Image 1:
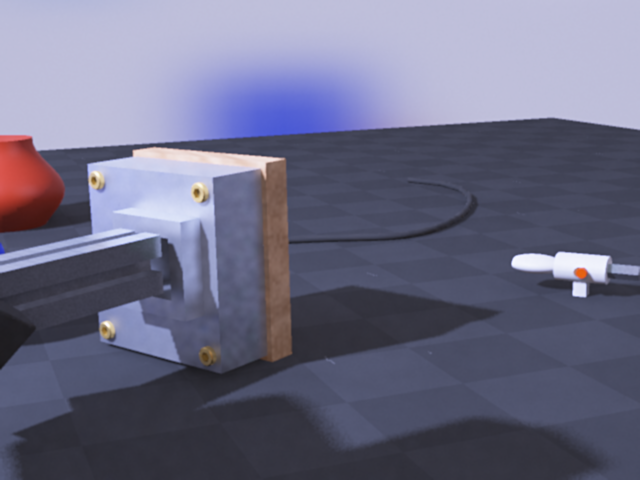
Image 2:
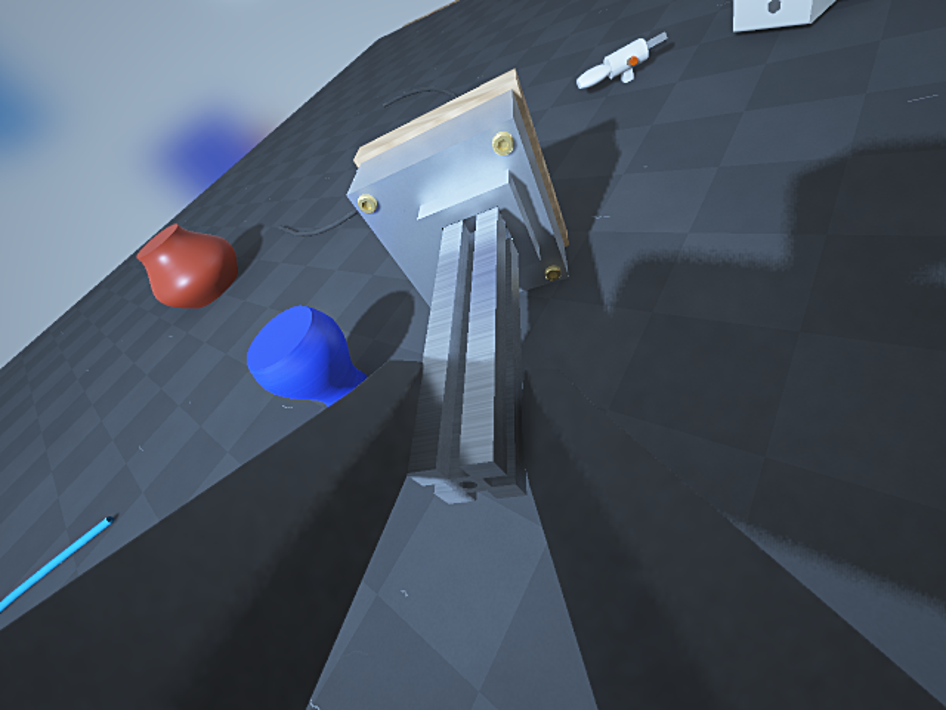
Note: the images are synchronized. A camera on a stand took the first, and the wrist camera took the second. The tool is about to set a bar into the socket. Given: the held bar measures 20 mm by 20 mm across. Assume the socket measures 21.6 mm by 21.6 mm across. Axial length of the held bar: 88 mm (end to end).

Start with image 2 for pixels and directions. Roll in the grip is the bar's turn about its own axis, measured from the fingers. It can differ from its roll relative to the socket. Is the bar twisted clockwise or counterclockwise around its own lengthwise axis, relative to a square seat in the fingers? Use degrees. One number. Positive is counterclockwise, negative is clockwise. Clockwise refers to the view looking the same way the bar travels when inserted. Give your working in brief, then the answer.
Across its tip, its midline runs from (456, 249) to (508, 231)
Square in the fingers, that would run from (453, 239) to (509, 242)
So it's rolled about 27° counterclockwise
So: 27

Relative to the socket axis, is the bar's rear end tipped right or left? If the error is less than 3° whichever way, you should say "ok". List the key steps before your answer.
Tip at (481, 240)
50 mm back along its center line: (475, 350)
If it were straight, that would be at (475, 350)
The difference has a component of 0.0 px left
At about 3.61 px/mm, that's 0.0 / 3.61 = 0.0 mm
Its rear end leans asin(0.0 / 50) = 0° that way
So: ok

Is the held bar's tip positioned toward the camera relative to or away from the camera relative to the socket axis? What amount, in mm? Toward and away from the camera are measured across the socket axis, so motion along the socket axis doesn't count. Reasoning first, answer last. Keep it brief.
Image 2: tip at (481, 240), socket at (481, 241)
Image 1: tip at (141, 260), socket at (148, 265)
Let g be the gap along the axis, d the offset away from image 2's camera, and s the offset to the right in image 2
s ≈ 0.1 mm
In image 2 it looks -0.3 mm out along the axis: 0.59 g + 0.81 d = -0.3
In image 1 it looks -2.3 mm across the axis (down is positive): 0.72 d + 0.69 s = -2.3
Solving: g = 4.0 mm, d = -3.3 mm
So: 3.3 mm toward

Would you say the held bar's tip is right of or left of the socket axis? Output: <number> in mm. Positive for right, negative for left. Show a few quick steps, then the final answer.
Tip at (481, 240), socket at (481, 241)
Gap along the axis ≈ 4.0 mm
Pushed straight in, it lands at (482, 234)
Its miss has a component of 0.2 px right
Scale that way ≈ 2.74 px/mm
Offset = 0.2 / 2.74 = 0.1 mm
So: 0.1
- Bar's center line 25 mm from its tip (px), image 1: (82, 275)
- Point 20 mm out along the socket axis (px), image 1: (102, 277)
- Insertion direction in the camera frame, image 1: [0.62, -0.18, 0.76]
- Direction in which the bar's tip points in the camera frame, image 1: [0.62, -0.18, 0.76]
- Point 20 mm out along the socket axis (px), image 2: (479, 277)
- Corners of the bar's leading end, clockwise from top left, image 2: (443, 227), (497, 207), (517, 253), (468, 269)
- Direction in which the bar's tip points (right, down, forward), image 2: [0.05, -0.78, 0.62]
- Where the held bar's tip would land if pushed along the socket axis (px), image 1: (150, 258)

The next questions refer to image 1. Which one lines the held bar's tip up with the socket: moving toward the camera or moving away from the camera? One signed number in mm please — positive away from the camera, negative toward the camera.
2.3
